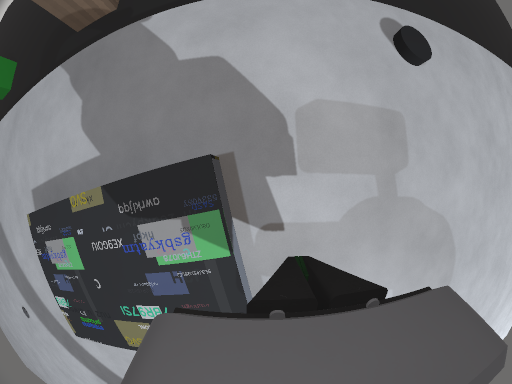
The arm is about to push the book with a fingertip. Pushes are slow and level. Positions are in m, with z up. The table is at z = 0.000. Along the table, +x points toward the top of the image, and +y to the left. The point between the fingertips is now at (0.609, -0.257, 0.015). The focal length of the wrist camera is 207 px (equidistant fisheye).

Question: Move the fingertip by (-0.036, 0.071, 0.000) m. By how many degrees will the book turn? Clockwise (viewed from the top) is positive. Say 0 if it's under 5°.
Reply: 10

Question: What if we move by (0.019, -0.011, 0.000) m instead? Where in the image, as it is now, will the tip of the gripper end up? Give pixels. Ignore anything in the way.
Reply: (318, 226)

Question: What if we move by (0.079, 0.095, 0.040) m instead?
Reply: (96, 110)

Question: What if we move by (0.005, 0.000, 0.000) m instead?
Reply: (298, 251)

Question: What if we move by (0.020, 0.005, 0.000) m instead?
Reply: (290, 226)

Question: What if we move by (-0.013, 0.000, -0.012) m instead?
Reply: (293, 268)
